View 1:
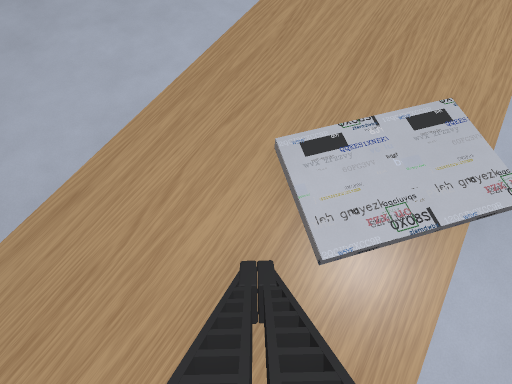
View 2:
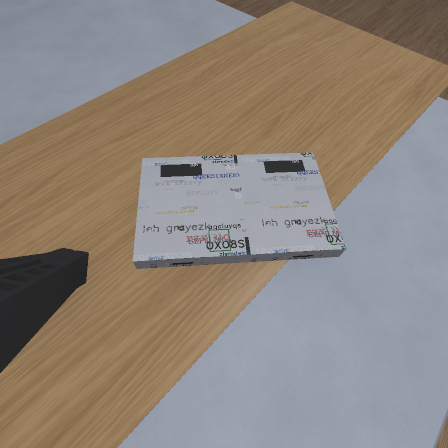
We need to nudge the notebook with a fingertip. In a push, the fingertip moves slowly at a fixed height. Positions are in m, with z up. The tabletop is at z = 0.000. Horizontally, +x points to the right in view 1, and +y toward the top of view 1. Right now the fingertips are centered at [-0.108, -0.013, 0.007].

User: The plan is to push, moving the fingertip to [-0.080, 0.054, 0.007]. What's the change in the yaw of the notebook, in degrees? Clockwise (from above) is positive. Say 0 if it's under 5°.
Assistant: 15

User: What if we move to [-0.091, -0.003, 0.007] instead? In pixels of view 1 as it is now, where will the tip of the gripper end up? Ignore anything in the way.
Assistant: [288, 257]
